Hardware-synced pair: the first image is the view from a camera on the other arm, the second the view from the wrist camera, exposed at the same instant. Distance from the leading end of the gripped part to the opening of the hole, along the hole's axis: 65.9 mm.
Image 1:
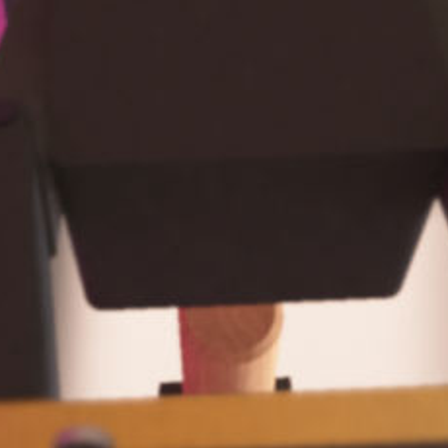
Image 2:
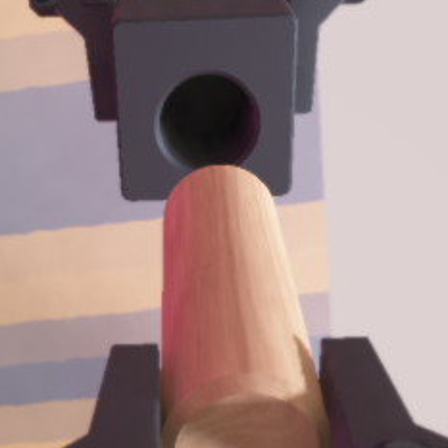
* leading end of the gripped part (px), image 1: (230, 308)
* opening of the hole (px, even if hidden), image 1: (235, 152)
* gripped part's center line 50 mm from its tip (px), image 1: (227, 384)
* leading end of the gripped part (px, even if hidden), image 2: (218, 216)
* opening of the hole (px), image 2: (207, 125)
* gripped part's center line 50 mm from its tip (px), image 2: (231, 327)
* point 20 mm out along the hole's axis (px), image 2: (210, 148)
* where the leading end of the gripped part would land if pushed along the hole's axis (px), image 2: (207, 125)
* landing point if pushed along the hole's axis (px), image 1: (235, 151)

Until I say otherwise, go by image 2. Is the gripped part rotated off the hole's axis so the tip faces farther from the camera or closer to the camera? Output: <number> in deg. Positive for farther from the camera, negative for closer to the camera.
0.0

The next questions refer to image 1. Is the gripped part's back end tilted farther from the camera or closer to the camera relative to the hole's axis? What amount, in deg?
0.0°
